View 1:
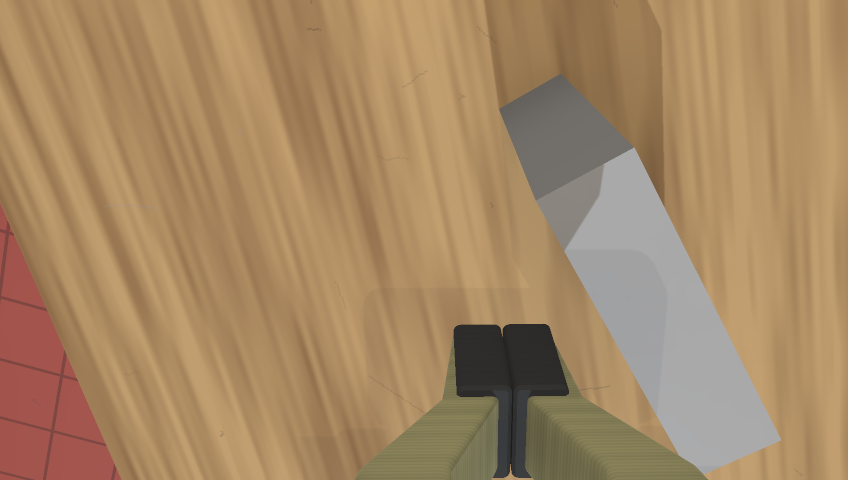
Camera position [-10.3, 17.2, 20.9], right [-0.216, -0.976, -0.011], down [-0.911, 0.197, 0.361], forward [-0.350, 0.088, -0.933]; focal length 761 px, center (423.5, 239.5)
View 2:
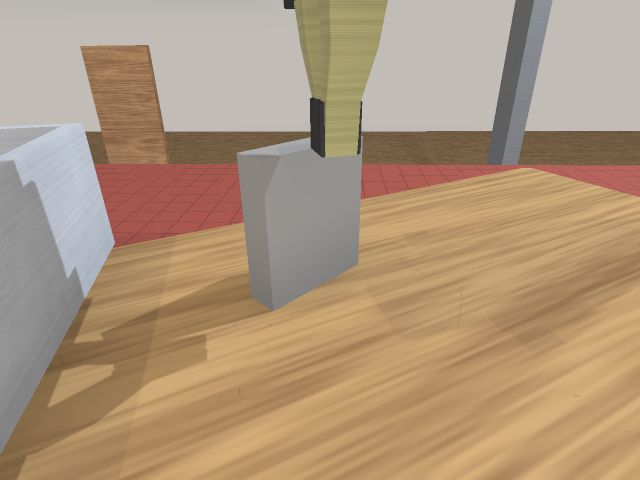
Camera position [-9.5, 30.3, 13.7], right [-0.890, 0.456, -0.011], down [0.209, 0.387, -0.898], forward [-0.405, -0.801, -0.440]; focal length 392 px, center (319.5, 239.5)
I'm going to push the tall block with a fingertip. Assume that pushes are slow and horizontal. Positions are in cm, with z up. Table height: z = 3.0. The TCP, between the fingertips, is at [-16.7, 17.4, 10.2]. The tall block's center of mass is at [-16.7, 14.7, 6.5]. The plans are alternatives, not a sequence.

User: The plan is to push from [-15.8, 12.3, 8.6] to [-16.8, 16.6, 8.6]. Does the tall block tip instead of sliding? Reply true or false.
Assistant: true

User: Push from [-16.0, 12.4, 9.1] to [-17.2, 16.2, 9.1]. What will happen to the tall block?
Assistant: It starts to tip over.

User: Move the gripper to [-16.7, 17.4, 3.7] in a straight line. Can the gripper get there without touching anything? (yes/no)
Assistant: no
